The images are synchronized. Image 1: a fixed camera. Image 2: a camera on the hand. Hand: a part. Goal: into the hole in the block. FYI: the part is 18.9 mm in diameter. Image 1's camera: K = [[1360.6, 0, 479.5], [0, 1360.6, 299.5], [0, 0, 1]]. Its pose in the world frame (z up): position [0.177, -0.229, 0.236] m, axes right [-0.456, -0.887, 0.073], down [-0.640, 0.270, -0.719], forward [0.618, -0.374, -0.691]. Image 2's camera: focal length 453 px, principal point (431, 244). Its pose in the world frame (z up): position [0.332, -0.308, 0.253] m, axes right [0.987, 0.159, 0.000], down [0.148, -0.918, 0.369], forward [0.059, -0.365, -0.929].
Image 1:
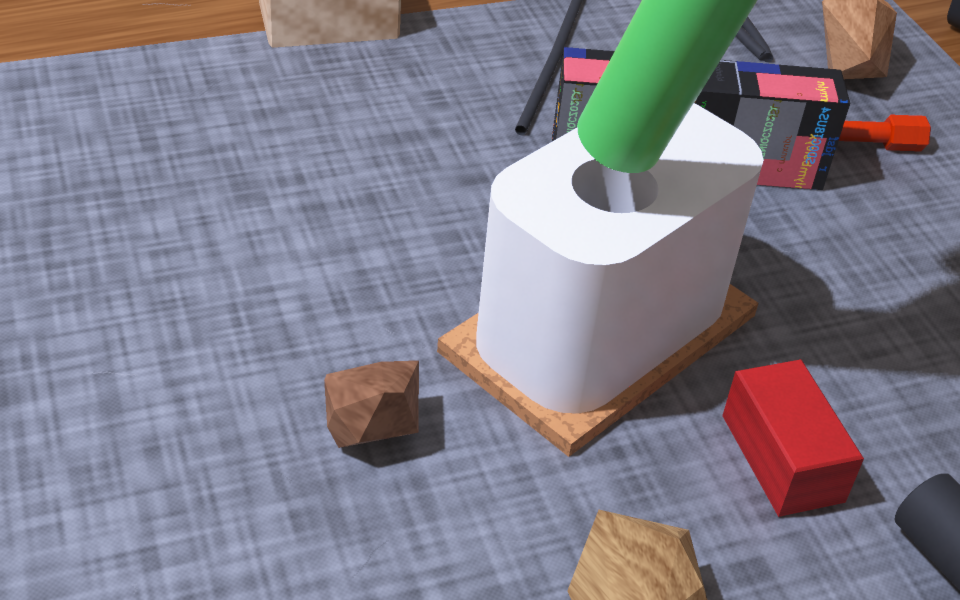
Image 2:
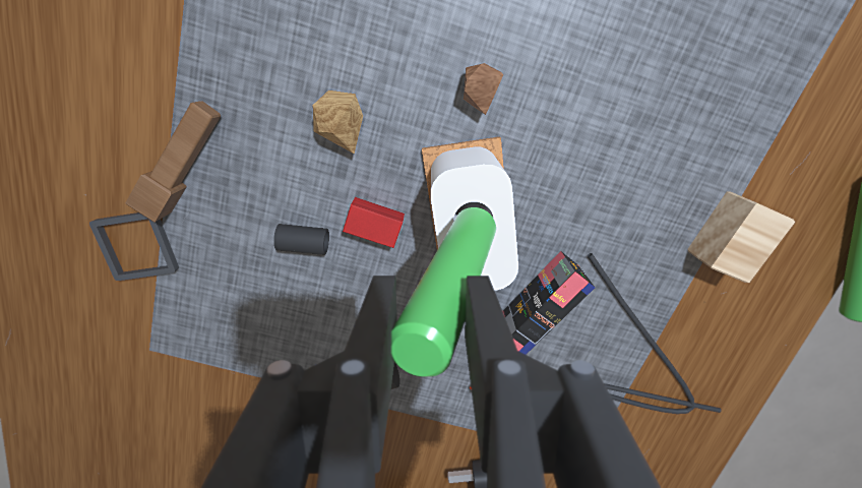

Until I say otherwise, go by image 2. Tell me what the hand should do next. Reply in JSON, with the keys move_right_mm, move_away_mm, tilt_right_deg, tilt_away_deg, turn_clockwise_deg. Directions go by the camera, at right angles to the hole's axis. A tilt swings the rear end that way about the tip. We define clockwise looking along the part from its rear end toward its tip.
{"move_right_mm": -0.6, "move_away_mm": 2.0, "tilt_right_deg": 16, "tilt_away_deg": -1, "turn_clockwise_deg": 0}

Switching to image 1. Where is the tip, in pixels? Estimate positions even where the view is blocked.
(615, 144)

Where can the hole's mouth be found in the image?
(614, 184)

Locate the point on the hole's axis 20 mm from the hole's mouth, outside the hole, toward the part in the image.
(628, 110)

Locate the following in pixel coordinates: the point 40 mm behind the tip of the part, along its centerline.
(694, 6)

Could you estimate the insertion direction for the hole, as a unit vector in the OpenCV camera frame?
[-0.07, 0.72, 0.69]

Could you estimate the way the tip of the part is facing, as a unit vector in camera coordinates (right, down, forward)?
[-0.30, 0.57, 0.77]

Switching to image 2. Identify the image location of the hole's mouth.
(473, 221)

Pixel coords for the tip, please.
(475, 225)

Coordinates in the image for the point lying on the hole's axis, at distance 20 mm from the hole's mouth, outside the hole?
(477, 236)

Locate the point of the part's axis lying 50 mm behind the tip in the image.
(449, 282)

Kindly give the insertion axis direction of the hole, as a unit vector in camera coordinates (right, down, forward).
[0.00, -0.37, 0.93]

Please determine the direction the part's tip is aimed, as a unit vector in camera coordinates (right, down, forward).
[0.27, -0.44, 0.86]

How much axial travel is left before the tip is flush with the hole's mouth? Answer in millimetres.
11.8 mm

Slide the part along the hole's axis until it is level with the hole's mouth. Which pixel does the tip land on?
(473, 217)

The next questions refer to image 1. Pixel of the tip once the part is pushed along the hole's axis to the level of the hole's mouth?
(607, 187)

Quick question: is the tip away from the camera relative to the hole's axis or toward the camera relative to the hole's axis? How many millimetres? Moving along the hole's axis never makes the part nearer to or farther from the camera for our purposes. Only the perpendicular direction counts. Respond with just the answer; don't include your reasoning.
Toward, 1.5 mm
